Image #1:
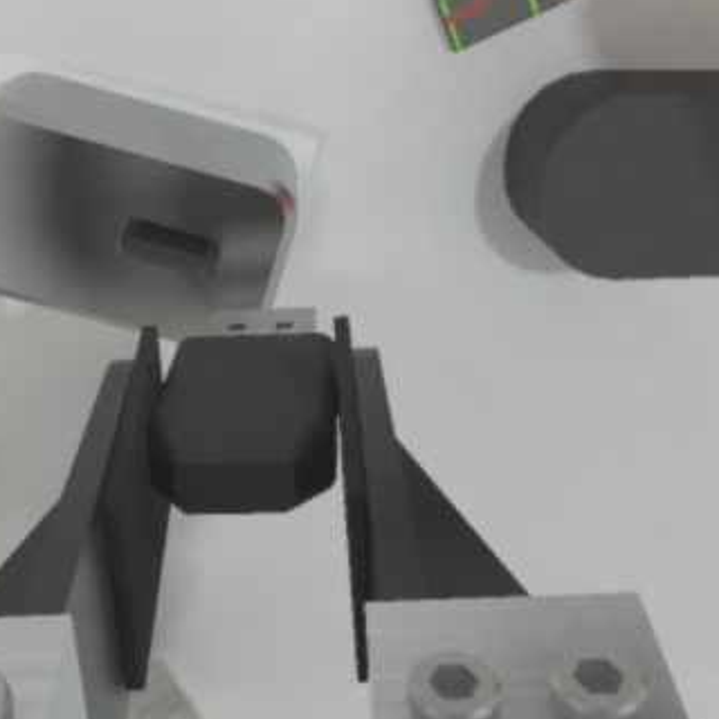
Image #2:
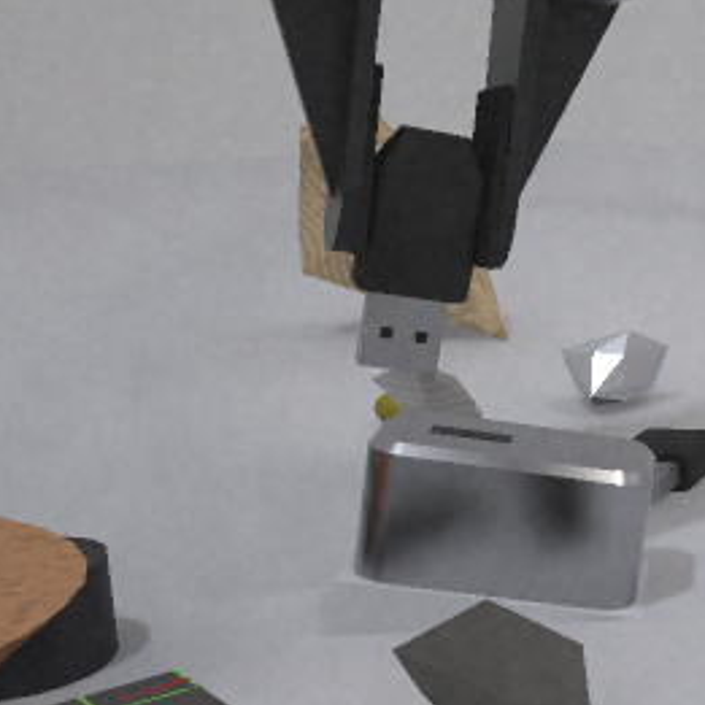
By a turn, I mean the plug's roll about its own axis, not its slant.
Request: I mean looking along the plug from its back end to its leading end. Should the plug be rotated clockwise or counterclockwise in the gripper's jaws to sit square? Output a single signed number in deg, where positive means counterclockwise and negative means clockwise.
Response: 0
